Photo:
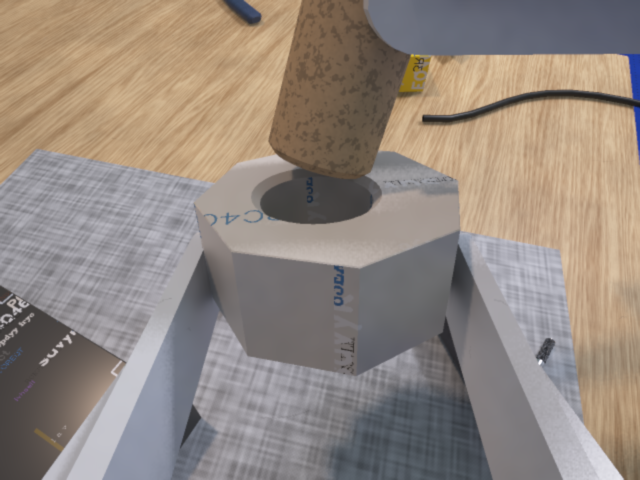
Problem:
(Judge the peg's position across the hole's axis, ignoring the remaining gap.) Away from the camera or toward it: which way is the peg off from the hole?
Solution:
away
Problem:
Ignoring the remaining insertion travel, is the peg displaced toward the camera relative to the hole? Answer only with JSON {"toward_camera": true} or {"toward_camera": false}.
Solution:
{"toward_camera": false}
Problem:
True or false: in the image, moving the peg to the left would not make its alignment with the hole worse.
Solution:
True
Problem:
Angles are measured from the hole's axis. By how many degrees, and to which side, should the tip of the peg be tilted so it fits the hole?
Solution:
18° to the right
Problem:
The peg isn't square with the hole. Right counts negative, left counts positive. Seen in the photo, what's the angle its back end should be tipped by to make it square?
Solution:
18°
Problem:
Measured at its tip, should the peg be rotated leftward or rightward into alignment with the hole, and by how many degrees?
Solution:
Rightward, 18°
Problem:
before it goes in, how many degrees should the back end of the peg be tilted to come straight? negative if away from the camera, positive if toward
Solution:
+8°
